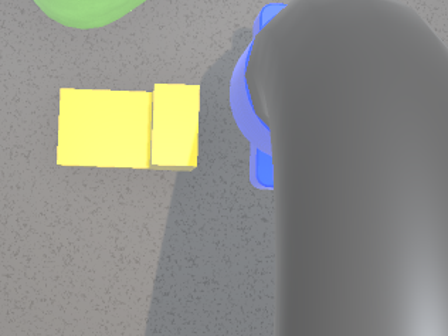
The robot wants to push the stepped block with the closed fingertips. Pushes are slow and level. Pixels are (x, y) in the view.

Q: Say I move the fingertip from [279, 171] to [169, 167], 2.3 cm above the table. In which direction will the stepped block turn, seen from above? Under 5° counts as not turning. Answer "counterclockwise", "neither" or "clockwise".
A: clockwise
